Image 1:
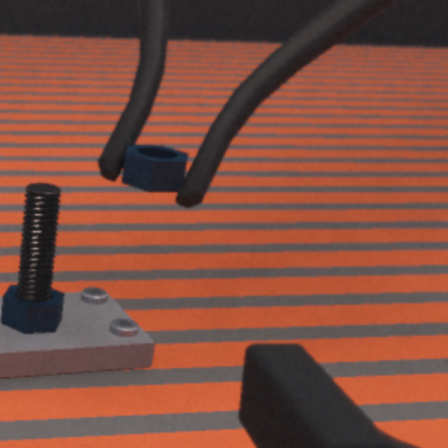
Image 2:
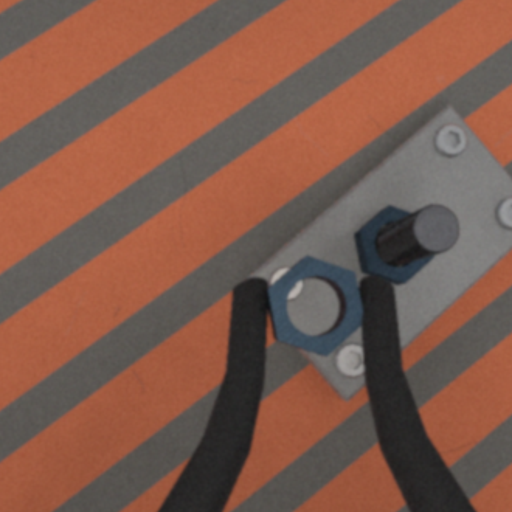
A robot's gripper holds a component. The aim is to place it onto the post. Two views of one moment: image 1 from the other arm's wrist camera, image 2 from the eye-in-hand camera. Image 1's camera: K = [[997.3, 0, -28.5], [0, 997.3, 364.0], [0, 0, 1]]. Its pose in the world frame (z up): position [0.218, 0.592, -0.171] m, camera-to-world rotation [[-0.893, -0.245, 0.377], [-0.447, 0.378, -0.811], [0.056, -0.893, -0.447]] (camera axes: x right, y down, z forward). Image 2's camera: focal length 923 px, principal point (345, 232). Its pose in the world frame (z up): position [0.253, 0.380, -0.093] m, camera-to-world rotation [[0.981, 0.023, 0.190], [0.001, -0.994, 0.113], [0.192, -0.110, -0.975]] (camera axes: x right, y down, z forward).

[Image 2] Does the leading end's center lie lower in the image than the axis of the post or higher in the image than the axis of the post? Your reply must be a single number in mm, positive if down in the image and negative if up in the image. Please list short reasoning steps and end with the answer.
Leading end at (310, 306), post at (436, 228)
Gap along the axis ≈ 1.5 mm
Pushed straight on, it lands at (309, 307)
Its miss has a component of 80.6 px down in the image
Scale that way ≈ 6.45 px/mm
Offset = 80.6 / 6.45 = 12.5 mm
So: +12.5

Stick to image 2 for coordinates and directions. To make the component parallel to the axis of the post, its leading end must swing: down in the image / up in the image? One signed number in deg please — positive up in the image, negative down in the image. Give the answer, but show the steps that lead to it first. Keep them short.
Leading end at (310, 306)
10 mm back along its center line: (320, 305)
If it were straight, that would be at (322, 304)
The difference has a component of 0.6 px down in the image
At about 7.18 px/mm, that's 0.6 / 7.18 = 0.1 mm
Its back end leans asin(0.1 / 10) = 1° that way, so its leading end points up in the image
So: -1
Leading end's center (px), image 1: (152, 183)
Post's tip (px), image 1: (43, 187)
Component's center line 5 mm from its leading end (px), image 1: (156, 161)
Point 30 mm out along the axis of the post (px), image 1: (56, 43)
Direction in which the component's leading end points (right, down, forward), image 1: [-0.08, 0.89, 0.45]
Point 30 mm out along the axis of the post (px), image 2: (505, 201)
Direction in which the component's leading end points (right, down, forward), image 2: [-0.16, 0.10, 0.98]
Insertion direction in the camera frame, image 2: [-0.19, 0.11, 0.98]
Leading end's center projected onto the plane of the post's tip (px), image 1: (151, 190)
